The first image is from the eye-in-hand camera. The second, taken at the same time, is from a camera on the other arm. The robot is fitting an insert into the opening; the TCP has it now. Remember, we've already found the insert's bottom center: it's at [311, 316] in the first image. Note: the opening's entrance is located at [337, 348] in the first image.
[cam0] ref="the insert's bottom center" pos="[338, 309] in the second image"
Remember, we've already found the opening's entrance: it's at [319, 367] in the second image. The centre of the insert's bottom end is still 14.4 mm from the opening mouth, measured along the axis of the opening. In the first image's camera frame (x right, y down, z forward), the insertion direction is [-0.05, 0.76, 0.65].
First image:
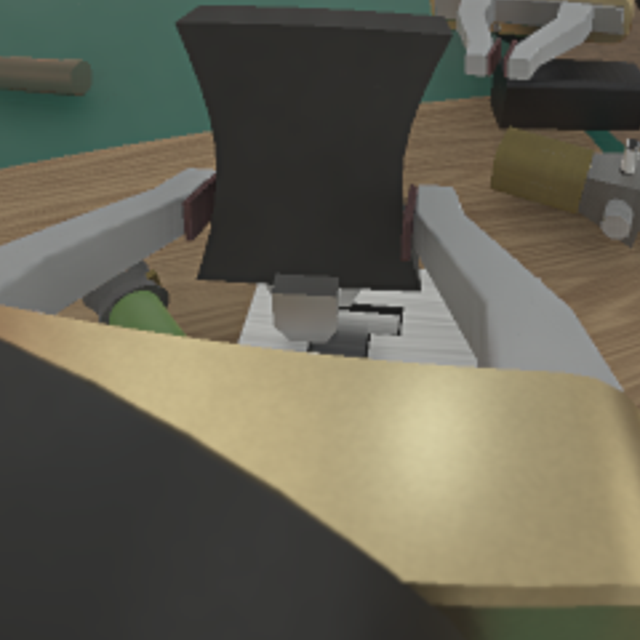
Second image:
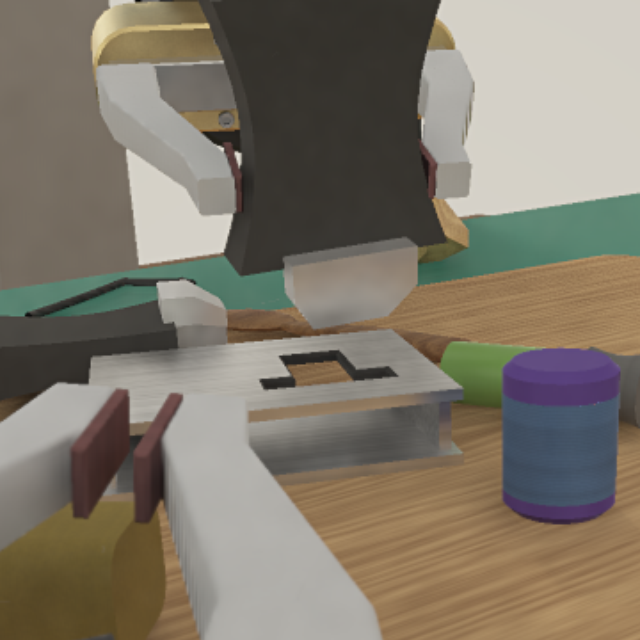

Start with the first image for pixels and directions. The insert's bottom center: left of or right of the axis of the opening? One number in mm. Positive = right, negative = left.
-6

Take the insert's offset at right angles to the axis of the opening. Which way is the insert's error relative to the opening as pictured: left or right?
Left

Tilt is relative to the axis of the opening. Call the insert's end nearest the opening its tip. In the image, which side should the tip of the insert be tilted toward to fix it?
Right

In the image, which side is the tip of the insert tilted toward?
Left

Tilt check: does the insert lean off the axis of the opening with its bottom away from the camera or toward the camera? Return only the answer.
Toward

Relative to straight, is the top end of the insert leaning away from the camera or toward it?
It leans 10 degrees away from the camera.

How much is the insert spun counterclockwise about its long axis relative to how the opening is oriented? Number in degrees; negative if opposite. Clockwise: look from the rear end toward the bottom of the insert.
7

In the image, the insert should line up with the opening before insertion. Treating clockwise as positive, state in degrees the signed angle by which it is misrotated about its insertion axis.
-7°
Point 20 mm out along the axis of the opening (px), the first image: [333, 300]
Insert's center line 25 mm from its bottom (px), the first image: [310, 234]
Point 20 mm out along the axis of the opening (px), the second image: [315, 289]
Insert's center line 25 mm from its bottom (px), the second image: [333, 213]
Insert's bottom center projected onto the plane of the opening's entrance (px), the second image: [341, 363]
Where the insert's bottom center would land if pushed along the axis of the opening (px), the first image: [315, 349]

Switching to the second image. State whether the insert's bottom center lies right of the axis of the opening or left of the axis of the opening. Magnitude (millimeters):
Right, 6 mm

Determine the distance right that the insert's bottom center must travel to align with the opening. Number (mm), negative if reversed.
-6
